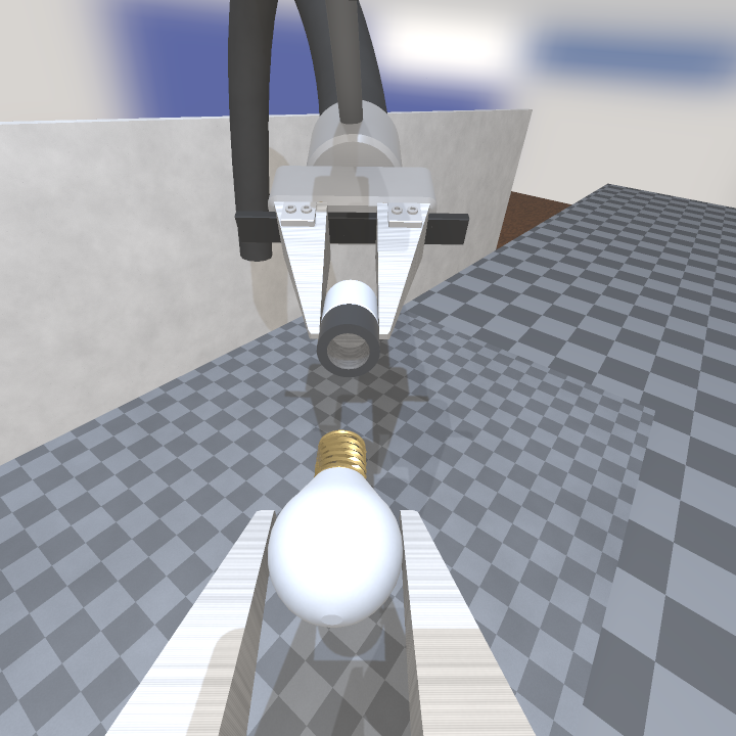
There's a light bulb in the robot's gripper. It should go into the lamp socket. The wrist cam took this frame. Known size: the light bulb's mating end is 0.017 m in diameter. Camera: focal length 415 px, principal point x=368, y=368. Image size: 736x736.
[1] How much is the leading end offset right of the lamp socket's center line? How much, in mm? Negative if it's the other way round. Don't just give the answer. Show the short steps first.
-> Leading end at x=342, y=446, lamp socket at x=348, y=351
Gap along the axis ≈ 42.6 mm
Pushed straight in, it lands at x=346, y=374
Its miss has a component of 0.7 px left
Scale that way ≈ 2.36 px/mm
Offset = 0.7 / 2.36 = 0.3 mm
Answer: -0.3
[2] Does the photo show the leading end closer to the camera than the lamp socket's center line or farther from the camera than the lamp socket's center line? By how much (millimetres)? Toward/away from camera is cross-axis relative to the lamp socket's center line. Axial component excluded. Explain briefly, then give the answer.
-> Leading end at x=342, y=446, lamp socket at x=348, y=351
Gap along the axis ≈ 42.6 mm
Pushed straight in, it lands at x=346, y=374
Its miss has a component of 22.4 px farther from the camera
Scale that way ≈ 1.94 px/mm
Offset = 22.4 / 1.94 = 11.5 mm
Answer: Farther, 11.5 mm
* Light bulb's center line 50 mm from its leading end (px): x=333, y=592
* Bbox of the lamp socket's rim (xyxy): [327, 333, 369, 369]
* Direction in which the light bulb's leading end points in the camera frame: [-0.01, -0.58, 0.82]
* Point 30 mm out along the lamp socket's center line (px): x=345, y=397
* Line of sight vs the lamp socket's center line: 33°
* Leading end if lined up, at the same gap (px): x=344, y=421
